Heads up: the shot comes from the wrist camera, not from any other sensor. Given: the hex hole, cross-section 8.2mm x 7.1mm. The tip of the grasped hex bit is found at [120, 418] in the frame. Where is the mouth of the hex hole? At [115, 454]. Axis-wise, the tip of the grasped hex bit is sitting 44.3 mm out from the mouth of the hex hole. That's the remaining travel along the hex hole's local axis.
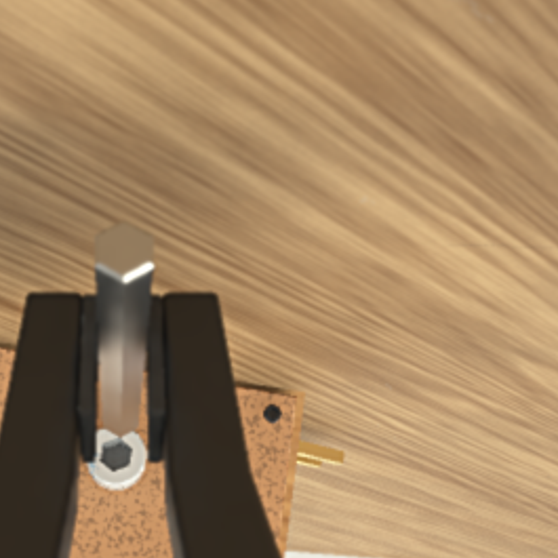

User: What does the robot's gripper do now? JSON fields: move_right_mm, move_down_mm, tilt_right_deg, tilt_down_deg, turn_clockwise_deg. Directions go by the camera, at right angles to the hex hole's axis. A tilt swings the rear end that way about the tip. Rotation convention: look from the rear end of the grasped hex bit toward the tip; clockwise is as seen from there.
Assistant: {"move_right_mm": -1.3, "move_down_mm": -0.2, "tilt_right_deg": -1, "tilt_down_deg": 3, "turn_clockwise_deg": 10}
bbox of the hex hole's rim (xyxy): [99, 437, 132, 471]
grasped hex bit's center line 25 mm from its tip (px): [121, 382]
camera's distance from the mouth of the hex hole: 23.0 cm
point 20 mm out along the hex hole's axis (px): [114, 439]
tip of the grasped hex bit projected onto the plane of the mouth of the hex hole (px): [121, 455]
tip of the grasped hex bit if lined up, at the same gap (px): [113, 417]
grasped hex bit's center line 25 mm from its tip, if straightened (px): [119, 389]
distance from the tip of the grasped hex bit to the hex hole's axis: 1.4 mm
